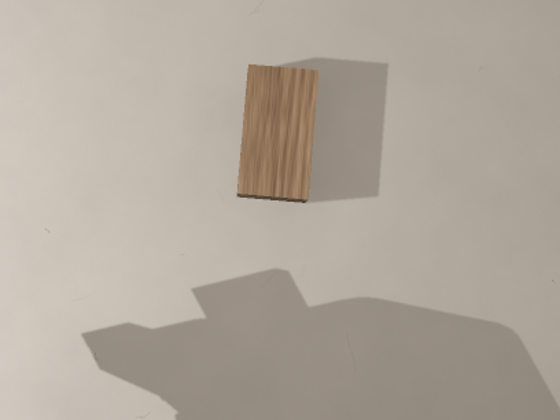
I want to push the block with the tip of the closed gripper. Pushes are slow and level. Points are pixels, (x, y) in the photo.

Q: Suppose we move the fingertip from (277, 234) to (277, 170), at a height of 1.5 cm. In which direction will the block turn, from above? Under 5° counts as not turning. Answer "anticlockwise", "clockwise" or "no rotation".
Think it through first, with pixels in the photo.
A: In the photo, it goes mostly up.
The center of mass is at (277, 134).
The push's line passes through the center of mass.
Pushing up, through the center of mass, slides it with almost no turn.
Answer: no rotation
